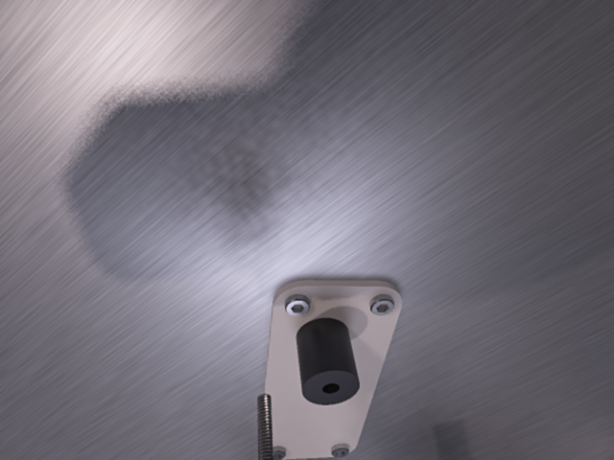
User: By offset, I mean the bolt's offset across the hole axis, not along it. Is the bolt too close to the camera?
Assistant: Yes.
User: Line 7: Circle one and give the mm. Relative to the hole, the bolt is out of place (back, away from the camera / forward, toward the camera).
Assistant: Forward, toward the camera, 9.3 mm
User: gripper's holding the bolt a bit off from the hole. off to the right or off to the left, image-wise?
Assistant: to the left
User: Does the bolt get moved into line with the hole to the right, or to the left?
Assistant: right
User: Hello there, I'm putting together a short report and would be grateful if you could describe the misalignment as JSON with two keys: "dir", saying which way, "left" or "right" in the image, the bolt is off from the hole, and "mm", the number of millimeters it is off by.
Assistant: {"dir": "left", "mm": 14.5}
